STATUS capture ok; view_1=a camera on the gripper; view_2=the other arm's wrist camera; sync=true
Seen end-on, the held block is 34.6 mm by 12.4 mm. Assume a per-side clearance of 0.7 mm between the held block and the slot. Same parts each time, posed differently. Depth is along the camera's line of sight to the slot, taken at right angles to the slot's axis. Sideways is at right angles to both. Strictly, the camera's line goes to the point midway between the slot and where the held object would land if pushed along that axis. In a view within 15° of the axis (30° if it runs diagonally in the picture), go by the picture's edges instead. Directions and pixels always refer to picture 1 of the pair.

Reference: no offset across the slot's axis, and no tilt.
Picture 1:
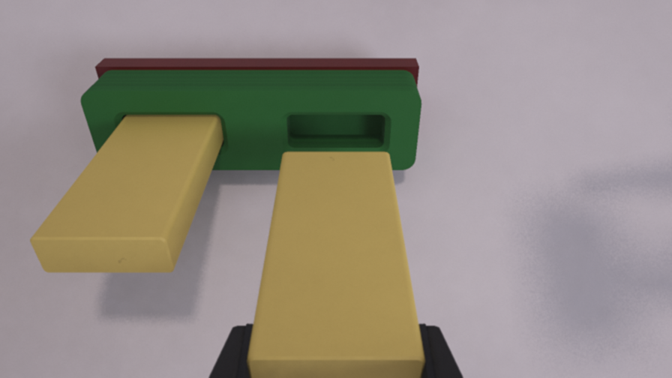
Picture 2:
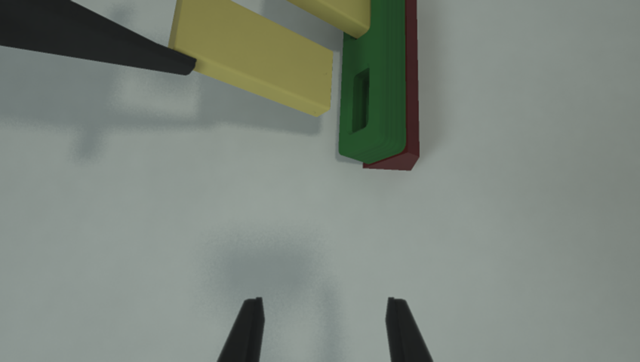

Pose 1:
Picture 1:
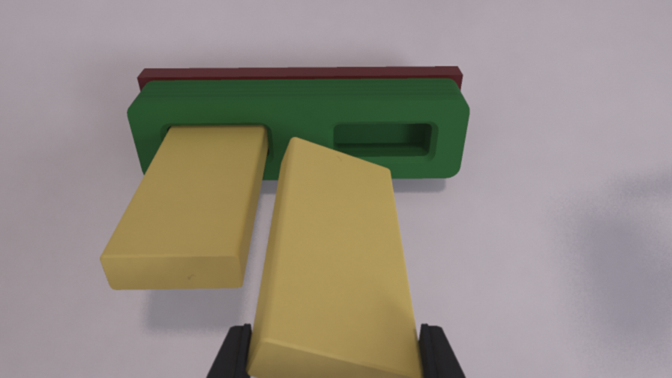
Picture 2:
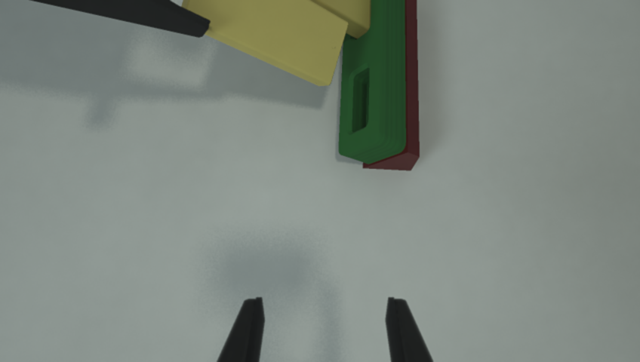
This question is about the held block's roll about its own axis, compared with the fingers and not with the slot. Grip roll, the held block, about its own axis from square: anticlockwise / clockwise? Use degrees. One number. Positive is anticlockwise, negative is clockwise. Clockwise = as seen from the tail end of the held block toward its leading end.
-21
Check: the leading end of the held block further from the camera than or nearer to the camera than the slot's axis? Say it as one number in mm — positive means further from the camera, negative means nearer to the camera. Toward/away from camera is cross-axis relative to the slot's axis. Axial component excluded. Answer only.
-5
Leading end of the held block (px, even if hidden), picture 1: (335, 167)
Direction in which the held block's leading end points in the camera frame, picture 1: [0.00, -0.57, 0.82]

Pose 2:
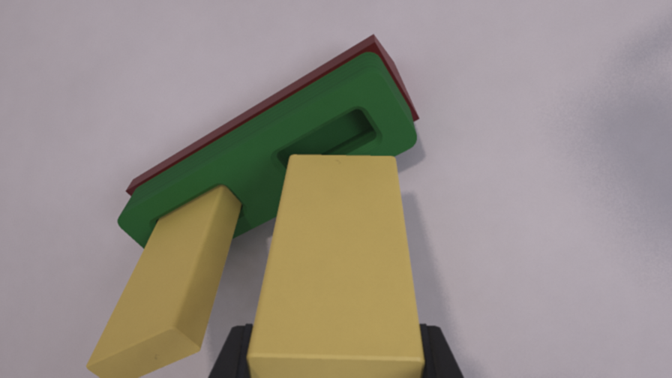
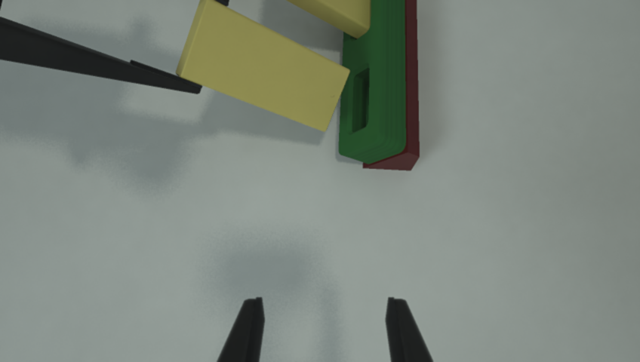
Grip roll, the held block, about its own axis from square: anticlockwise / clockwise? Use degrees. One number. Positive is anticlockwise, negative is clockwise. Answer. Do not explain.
0
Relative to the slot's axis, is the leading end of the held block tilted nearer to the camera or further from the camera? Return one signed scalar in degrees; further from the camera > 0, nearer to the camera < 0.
+1
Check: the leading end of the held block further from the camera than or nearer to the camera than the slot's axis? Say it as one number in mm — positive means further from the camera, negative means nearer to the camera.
-1
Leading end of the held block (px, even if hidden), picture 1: (342, 170)
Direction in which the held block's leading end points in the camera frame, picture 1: [0.03, -0.56, 0.83]

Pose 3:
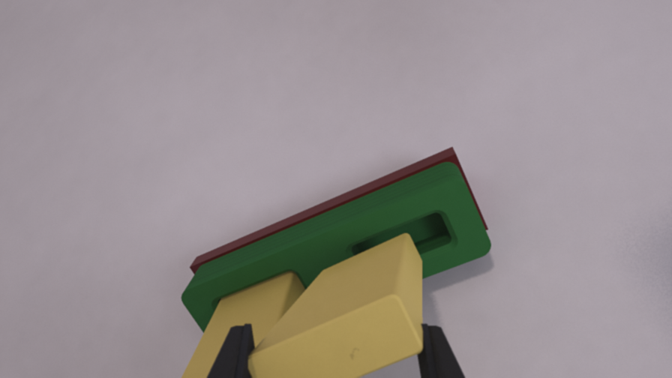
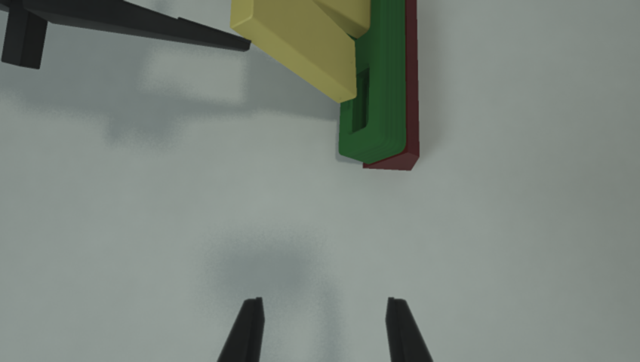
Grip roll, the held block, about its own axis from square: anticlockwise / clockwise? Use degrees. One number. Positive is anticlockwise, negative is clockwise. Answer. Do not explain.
+26
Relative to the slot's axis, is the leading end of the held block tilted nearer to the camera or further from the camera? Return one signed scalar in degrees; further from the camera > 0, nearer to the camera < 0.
+18
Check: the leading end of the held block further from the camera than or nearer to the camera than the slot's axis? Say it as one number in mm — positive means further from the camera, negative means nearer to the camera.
+2
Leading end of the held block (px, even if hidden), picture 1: (370, 267)
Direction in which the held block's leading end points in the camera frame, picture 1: [0.17, -0.06, 0.98]

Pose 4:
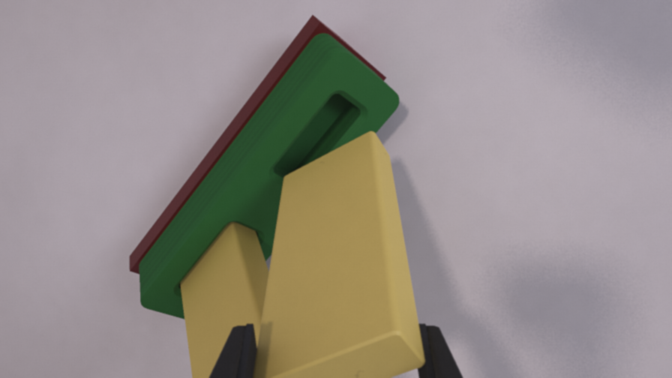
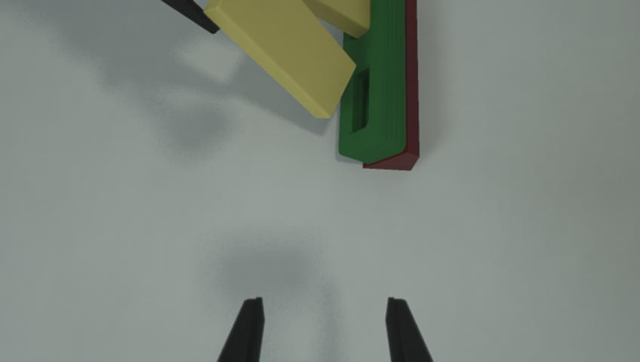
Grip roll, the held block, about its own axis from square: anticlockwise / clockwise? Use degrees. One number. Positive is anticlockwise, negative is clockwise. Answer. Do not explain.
+31
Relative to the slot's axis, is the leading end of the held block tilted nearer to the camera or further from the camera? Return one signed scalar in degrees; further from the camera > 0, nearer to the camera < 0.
+10
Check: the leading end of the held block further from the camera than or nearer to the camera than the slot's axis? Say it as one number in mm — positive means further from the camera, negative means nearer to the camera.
+2
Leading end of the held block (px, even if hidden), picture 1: (335, 167)
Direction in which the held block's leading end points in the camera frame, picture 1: [0.00, -0.57, 0.82]
